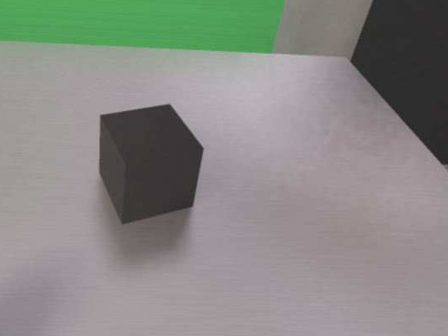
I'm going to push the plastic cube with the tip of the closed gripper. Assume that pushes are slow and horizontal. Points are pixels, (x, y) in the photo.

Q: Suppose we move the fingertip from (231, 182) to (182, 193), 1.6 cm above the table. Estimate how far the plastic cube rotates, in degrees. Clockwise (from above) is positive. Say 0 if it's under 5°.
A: 30
